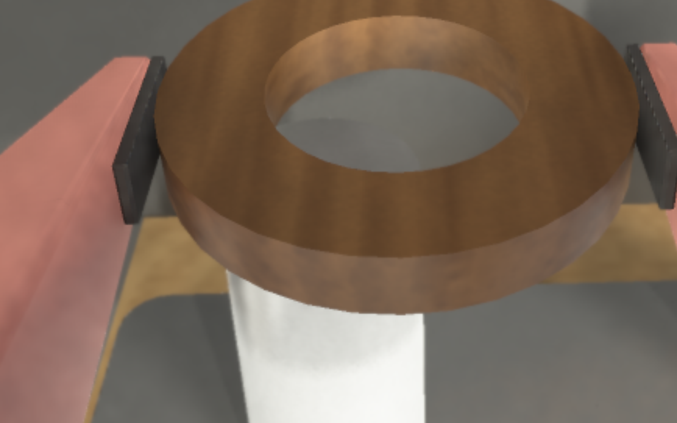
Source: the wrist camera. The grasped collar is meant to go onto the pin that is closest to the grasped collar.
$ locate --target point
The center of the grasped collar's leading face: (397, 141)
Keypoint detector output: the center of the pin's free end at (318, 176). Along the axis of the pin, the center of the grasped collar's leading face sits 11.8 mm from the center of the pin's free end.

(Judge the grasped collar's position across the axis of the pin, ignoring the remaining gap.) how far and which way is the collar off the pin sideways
8.9 mm right

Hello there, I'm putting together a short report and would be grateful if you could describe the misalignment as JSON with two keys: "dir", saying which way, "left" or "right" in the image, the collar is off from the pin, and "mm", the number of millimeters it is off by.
{"dir": "right", "mm": 8.9}

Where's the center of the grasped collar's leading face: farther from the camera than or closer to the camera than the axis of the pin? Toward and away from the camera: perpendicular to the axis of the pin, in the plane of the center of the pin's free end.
Closer

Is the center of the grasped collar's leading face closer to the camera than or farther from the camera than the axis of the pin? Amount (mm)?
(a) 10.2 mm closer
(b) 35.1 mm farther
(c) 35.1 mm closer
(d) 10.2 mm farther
a

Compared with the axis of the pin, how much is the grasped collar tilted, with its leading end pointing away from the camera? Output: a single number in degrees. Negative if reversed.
3

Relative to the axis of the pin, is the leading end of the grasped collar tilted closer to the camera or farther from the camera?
Farther

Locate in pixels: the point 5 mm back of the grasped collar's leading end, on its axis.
(397, 102)

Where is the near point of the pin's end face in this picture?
(318, 245)

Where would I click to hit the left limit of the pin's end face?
(214, 182)

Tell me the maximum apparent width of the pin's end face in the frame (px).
207 px

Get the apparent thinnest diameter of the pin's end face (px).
127 px

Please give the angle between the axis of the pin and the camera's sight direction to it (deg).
52 degrees

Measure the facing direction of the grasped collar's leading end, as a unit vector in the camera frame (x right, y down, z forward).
[0.01, 0.81, 0.58]

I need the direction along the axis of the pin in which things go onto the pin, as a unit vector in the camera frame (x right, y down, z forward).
[0.02, 0.84, 0.54]

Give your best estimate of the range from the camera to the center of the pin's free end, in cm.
12.0 cm

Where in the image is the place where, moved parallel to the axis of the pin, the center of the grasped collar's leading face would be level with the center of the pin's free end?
(400, 228)

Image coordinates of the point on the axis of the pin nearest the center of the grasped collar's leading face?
(311, 92)
